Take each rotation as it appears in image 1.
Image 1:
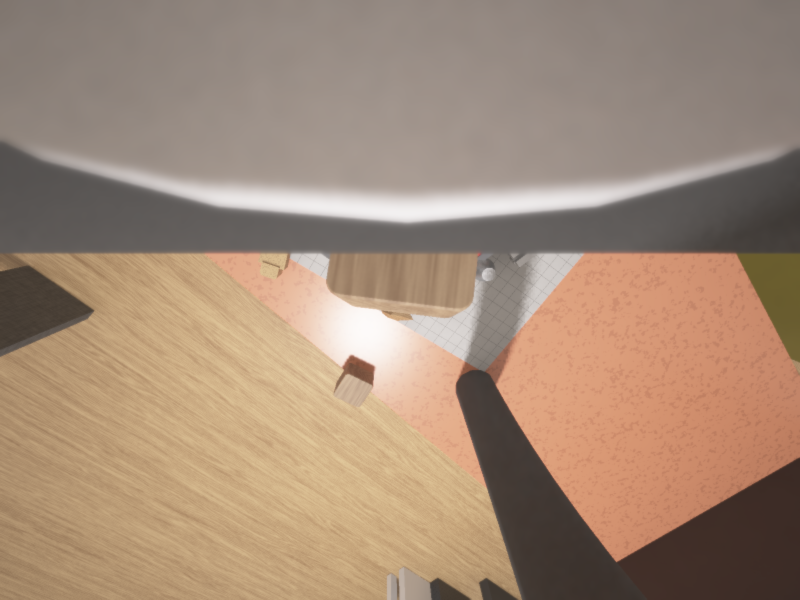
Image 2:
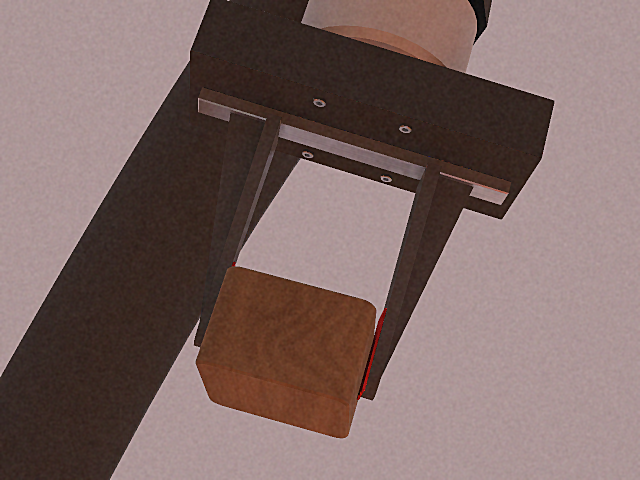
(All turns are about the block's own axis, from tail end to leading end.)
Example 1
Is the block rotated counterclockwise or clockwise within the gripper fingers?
clockwise
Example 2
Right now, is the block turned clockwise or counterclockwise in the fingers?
clockwise
